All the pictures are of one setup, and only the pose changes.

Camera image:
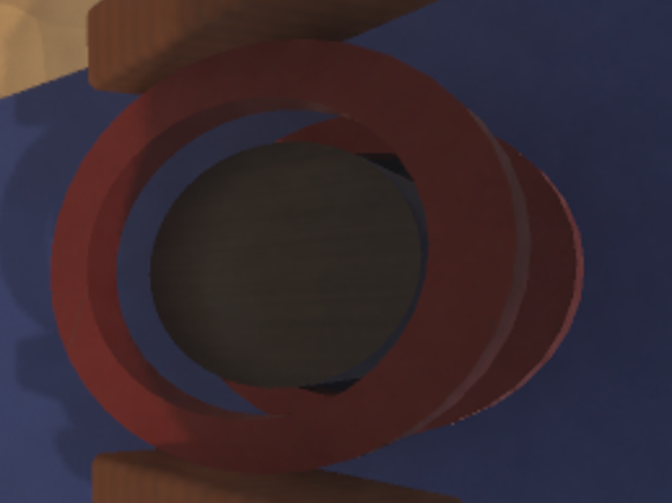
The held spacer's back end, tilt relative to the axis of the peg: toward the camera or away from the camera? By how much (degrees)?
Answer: 0 degrees
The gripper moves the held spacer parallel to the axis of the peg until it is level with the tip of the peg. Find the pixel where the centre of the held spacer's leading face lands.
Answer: (265, 266)

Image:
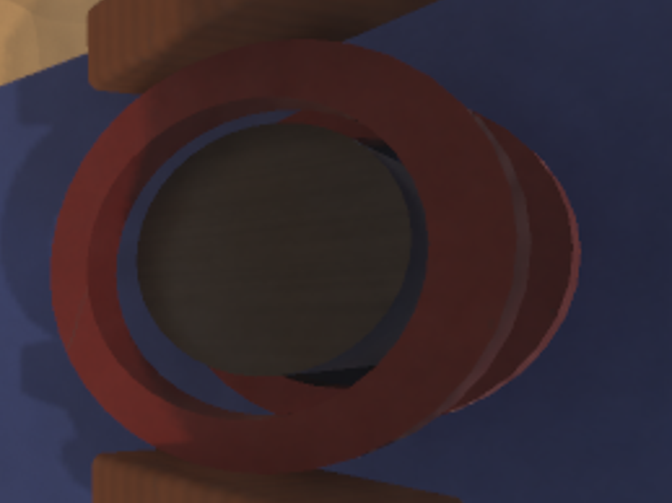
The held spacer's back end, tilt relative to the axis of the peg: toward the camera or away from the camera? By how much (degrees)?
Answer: 0 degrees
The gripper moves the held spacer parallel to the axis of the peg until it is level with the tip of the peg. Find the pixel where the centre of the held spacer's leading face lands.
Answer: (253, 264)
